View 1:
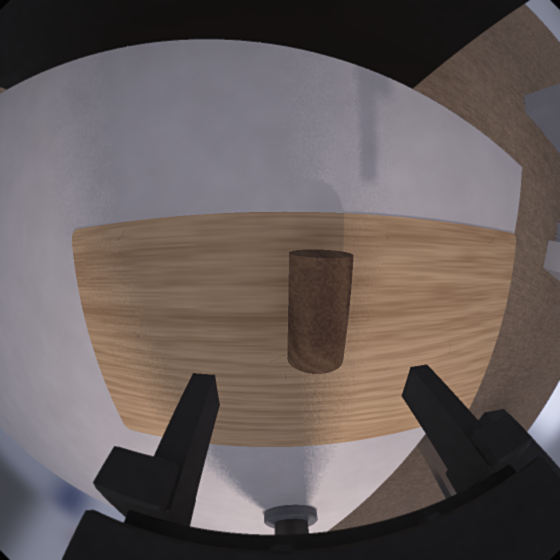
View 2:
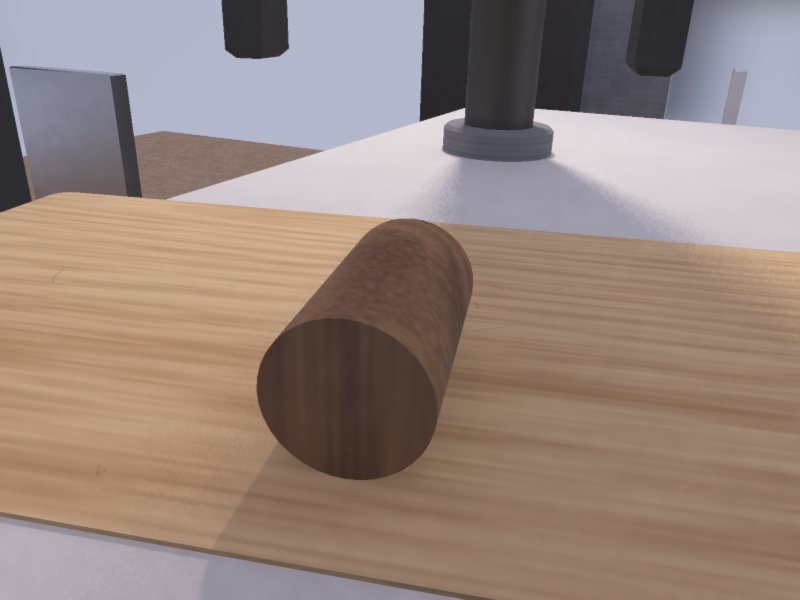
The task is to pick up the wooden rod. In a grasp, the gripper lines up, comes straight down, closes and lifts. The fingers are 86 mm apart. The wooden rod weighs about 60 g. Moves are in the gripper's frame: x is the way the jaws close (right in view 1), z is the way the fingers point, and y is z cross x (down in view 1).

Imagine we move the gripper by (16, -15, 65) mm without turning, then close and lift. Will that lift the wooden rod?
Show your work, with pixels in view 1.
Open fingertips: (261, 306) and (386, 304)
Their height above the table: 23 mm
Way in: clear.
The fingers overlap it by 18 mm from their tips.
Width at the pads: 39 mm
Once gripped, the pads press on it about 15° from head-on.
Weight: about 60 g
Center of mass: (318, 309), 4 mm horizontally from the middle of where it's gripped
The pads can hold that.
Answer: Yes
